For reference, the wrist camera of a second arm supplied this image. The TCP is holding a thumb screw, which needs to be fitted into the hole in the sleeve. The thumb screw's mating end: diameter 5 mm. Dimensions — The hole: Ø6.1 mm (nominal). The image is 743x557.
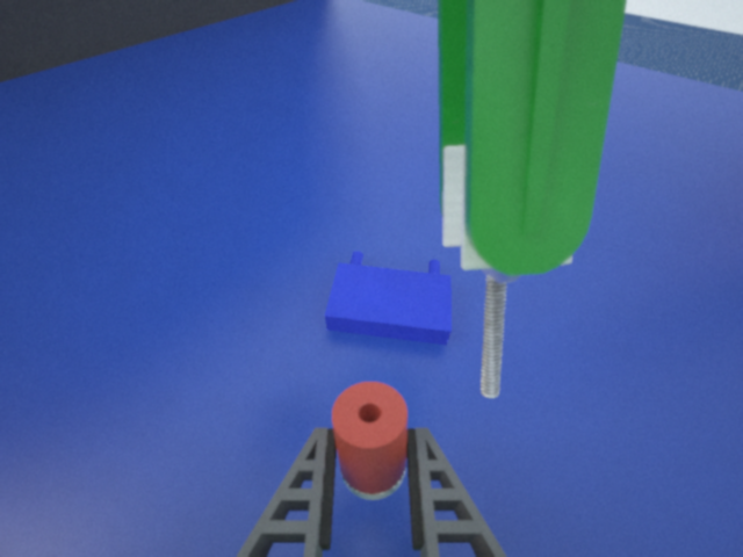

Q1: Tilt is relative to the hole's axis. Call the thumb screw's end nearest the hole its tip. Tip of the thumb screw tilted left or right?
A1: Right

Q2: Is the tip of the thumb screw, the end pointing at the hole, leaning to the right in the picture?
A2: Yes

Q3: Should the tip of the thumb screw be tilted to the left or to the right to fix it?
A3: The tip should be tilted to the left.

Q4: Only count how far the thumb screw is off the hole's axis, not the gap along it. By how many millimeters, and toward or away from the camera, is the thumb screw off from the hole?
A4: 8 mm away from the camera.

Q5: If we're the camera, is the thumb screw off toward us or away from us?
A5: away from us

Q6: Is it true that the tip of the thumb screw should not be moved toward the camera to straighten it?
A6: Yes

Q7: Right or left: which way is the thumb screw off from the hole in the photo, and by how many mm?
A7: Right, 31 mm
